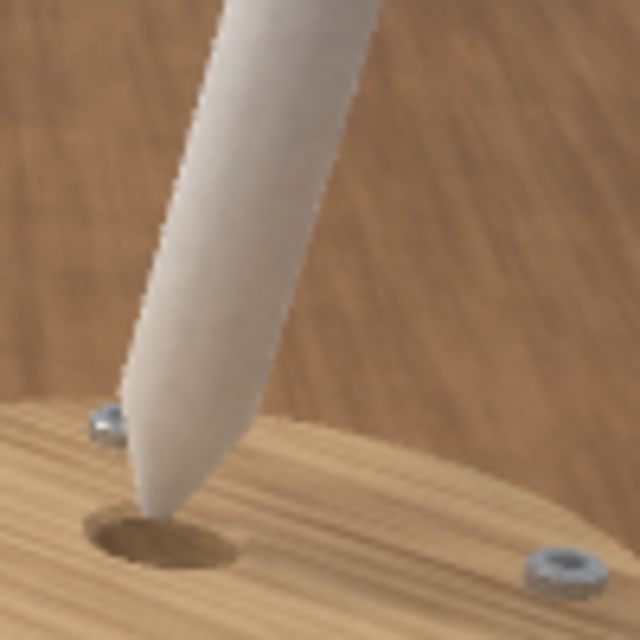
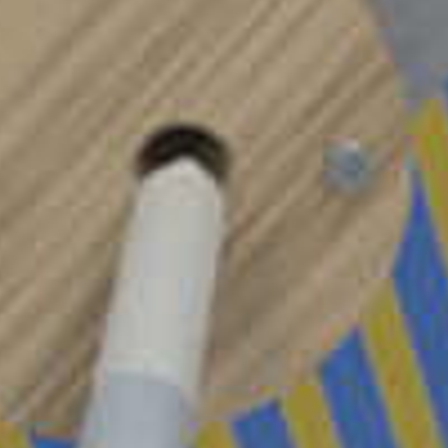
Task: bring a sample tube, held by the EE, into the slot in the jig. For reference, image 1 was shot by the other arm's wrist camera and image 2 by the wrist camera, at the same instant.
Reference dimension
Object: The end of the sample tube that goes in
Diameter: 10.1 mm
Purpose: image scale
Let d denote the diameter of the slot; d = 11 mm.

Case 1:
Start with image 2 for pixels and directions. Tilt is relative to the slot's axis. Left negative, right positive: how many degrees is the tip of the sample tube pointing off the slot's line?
7°
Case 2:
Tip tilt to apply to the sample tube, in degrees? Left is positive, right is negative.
+7°
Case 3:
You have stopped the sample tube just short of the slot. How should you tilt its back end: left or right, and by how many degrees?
Right, 7°
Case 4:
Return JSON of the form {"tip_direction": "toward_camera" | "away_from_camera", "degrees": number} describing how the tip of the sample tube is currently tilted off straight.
{"tip_direction": "toward_camera", "degrees": 4}
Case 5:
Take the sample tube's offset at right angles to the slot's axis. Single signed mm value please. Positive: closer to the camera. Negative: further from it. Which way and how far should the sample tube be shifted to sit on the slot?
-1.0
